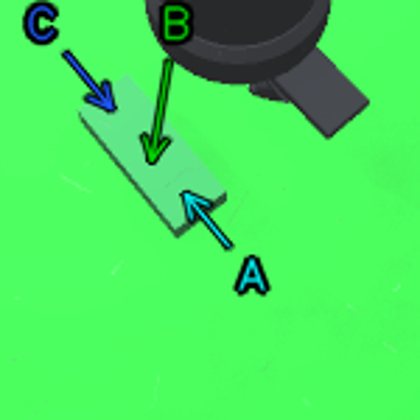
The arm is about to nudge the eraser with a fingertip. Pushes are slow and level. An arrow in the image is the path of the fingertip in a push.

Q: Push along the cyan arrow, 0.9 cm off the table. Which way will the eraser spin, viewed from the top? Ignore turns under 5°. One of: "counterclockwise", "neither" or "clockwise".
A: neither
